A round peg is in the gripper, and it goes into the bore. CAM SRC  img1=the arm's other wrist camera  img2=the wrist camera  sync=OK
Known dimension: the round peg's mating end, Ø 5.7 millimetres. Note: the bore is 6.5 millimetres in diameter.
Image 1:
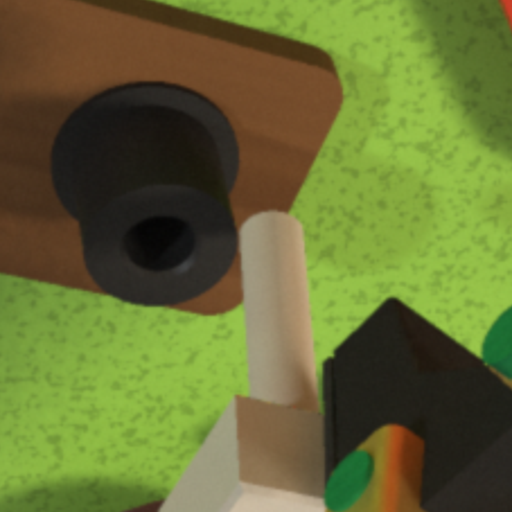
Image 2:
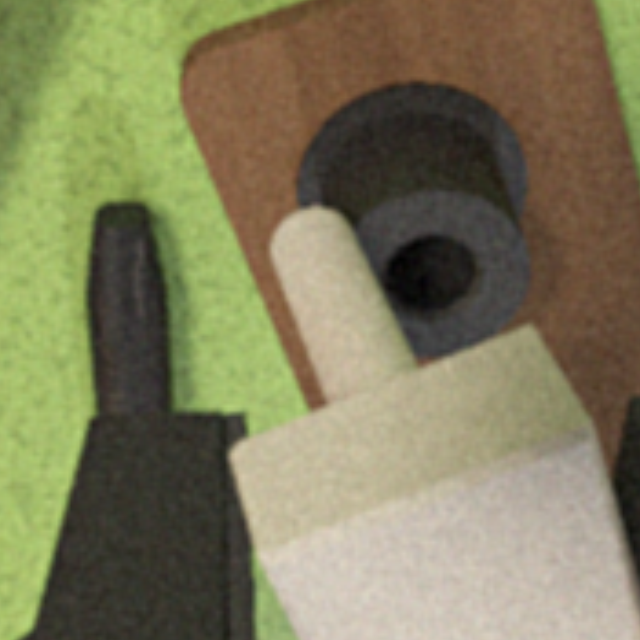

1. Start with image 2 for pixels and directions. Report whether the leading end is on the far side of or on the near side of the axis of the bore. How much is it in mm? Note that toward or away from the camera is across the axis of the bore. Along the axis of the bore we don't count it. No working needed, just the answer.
6.5 mm to the near side
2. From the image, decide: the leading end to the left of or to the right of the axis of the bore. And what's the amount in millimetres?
7.9 mm left
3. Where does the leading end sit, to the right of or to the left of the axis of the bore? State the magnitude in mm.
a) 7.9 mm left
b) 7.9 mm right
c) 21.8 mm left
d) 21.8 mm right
a
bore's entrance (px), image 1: (160, 247)
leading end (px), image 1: (271, 233)
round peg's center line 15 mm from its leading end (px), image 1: (281, 362)
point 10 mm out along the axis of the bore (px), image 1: (174, 318)
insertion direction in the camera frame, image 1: [-0.17, -0.70, 0.70]
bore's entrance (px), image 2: (431, 278)
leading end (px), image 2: (311, 245)
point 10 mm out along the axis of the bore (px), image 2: (448, 359)
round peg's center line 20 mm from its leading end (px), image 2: (388, 421)
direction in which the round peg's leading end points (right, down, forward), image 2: [-0.17, -0.52, 0.84]
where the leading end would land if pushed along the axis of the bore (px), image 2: (309, 218)
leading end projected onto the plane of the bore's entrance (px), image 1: (265, 209)
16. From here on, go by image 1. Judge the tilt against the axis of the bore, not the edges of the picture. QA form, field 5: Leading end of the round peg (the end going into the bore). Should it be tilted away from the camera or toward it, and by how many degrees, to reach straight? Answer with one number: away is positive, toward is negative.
7°
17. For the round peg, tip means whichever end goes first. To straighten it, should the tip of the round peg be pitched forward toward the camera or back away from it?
The tip should be pitched back away from the camera.
